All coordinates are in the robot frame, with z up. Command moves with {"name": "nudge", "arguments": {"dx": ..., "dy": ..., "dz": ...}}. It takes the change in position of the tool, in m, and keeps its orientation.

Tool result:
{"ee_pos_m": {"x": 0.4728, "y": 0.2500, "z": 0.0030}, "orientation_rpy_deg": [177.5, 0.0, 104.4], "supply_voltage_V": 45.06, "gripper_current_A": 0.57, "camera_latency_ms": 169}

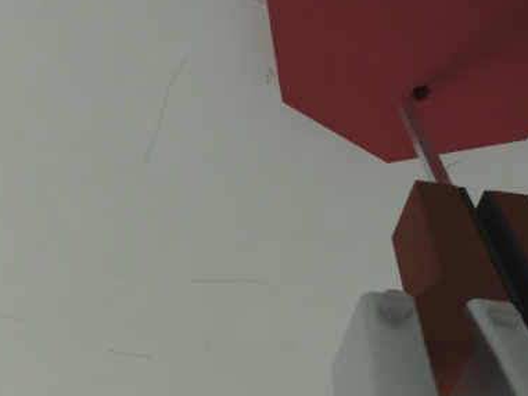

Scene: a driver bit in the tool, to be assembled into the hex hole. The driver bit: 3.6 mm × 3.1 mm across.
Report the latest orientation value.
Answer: [177.5, 0.0, 104.4]

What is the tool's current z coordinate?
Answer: 0.0030

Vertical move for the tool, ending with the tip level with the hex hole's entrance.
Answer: {"name": "nudge", "arguments": {"dx": 0.0000, "dy": 0.0000, "dz": -0.0026}}
